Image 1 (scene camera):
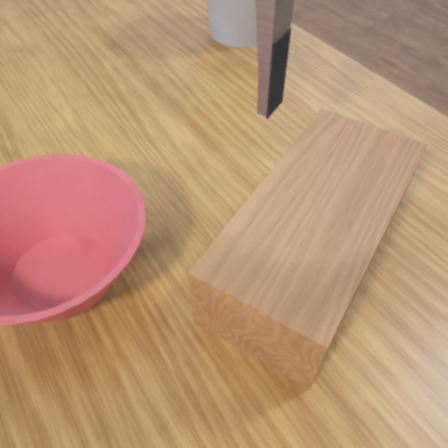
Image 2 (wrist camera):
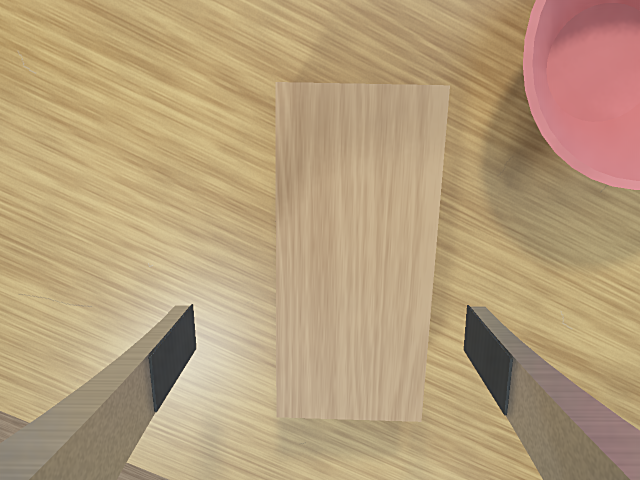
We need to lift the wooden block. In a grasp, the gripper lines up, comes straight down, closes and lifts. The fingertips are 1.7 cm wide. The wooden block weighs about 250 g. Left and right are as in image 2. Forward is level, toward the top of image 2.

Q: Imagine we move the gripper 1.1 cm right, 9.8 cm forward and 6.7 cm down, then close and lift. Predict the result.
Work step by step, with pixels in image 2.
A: Open fingertips: (250, 54) and (461, 53)
Their height above the table: 1.1 cm
Way in: clear.
Between the pads: nothing. They close 0.7 cm to the side of it.
Answer: The fingers miss it, and close on air.
